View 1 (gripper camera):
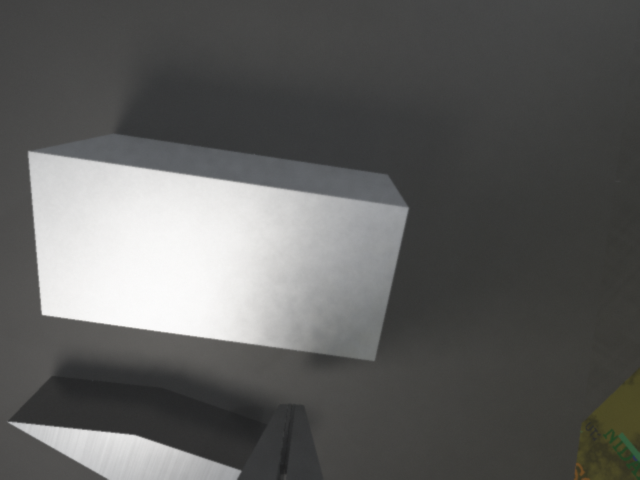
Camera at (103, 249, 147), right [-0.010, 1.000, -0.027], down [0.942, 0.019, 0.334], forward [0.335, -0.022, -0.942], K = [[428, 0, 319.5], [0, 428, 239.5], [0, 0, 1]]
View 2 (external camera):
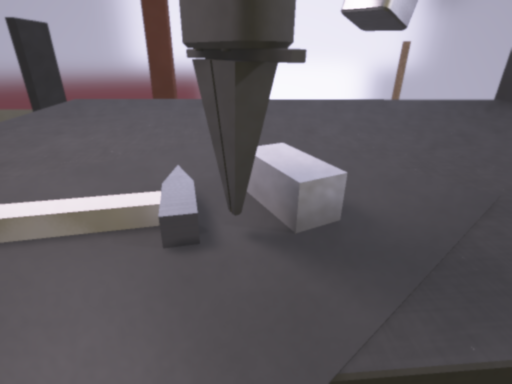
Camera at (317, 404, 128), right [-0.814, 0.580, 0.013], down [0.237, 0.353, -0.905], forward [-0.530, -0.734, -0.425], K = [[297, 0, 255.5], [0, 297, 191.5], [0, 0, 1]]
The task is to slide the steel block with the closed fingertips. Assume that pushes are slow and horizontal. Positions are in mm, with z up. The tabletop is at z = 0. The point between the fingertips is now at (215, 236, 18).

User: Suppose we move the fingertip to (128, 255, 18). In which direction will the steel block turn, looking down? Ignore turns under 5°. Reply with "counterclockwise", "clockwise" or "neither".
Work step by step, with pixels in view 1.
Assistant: The push goes from (292, 408) to (352, 177).
In view 1, it goes mostly up.
The center of mass is at (232, 237). Projected to the push's height, it's at (234, 233).
The push's line passes right of the center of mass.
Pushing up, right of the center of mass, turns it counterclockwise.
Answer: counterclockwise
